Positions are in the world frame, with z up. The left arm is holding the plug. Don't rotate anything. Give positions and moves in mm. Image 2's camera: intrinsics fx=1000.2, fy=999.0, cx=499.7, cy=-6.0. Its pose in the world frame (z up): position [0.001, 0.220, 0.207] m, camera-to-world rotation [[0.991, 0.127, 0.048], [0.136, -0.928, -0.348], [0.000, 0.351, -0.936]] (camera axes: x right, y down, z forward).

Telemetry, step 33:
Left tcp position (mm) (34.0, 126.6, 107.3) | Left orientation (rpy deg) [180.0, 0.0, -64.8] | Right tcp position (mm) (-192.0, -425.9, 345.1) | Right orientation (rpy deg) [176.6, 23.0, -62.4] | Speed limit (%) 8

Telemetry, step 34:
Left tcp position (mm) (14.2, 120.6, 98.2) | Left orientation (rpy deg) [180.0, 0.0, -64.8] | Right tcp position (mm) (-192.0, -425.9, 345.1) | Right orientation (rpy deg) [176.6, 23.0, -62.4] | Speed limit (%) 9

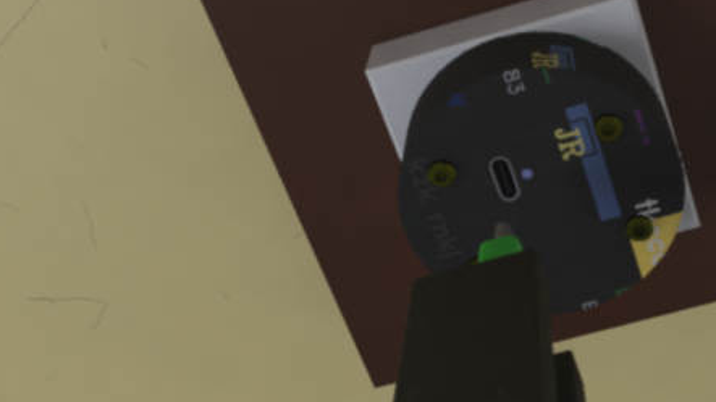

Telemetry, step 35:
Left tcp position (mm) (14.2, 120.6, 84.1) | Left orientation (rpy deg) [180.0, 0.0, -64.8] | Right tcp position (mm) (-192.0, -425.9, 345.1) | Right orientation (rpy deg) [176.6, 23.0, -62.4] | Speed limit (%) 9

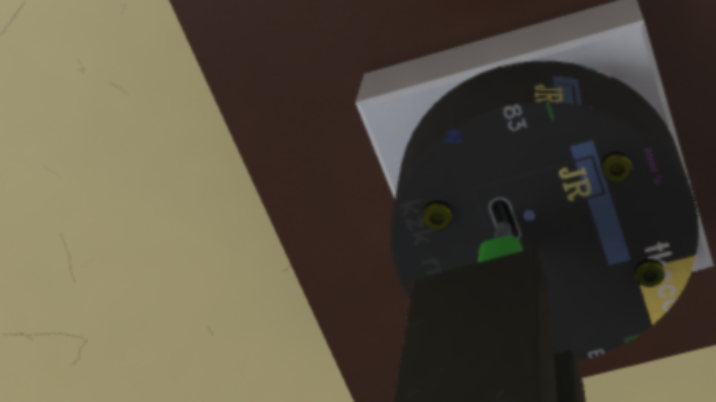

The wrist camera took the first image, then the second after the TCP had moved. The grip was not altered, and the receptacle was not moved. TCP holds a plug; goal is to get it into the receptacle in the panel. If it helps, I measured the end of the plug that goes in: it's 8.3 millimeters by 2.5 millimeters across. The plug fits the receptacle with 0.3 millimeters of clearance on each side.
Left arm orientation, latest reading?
[180.0, 0.0, -64.8]
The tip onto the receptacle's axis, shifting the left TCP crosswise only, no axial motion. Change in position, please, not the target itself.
(-0.9, 1.9, 0.0)
